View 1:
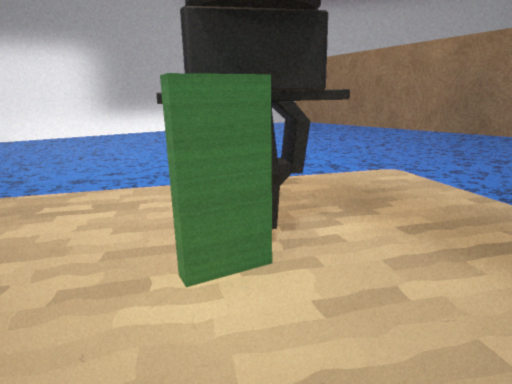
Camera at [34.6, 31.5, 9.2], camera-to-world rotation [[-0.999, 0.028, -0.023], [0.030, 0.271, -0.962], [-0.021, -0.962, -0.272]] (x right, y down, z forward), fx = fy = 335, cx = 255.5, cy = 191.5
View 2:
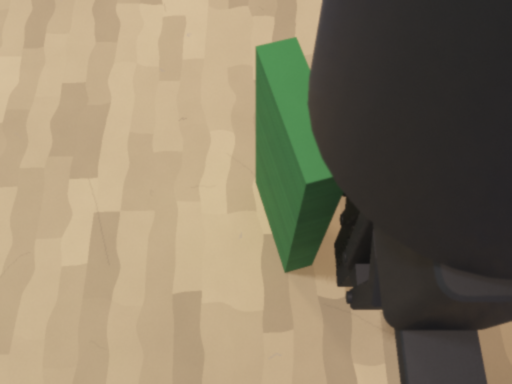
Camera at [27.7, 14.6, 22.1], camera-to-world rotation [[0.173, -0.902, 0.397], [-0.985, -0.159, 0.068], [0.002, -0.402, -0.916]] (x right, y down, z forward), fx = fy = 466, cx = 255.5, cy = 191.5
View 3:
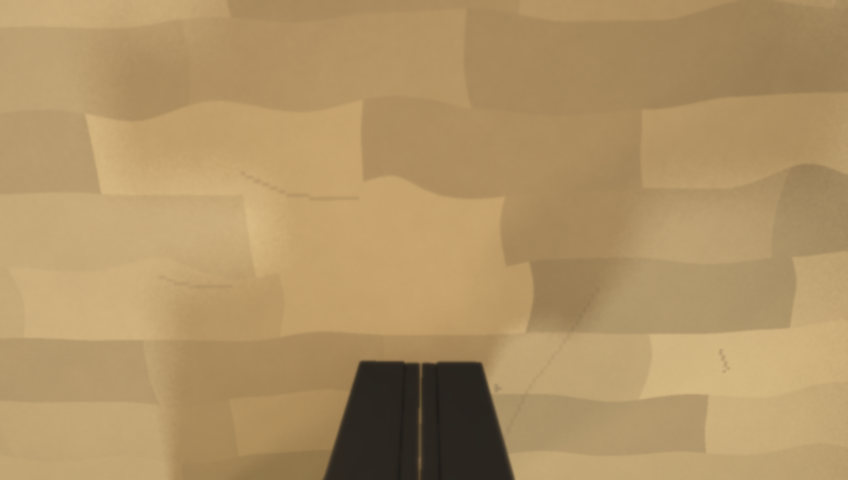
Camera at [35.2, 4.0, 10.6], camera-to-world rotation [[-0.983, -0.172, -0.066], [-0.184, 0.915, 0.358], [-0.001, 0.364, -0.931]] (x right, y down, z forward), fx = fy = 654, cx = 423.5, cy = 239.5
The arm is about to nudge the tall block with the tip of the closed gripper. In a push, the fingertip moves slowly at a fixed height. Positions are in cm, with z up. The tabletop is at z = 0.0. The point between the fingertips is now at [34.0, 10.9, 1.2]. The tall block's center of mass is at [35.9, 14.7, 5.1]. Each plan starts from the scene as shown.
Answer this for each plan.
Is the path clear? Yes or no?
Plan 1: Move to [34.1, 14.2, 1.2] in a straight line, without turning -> No
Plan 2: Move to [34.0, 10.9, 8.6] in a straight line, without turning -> Yes
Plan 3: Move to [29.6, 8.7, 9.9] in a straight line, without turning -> Yes
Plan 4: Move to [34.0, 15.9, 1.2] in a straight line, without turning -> No
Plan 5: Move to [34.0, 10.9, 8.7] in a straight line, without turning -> Yes
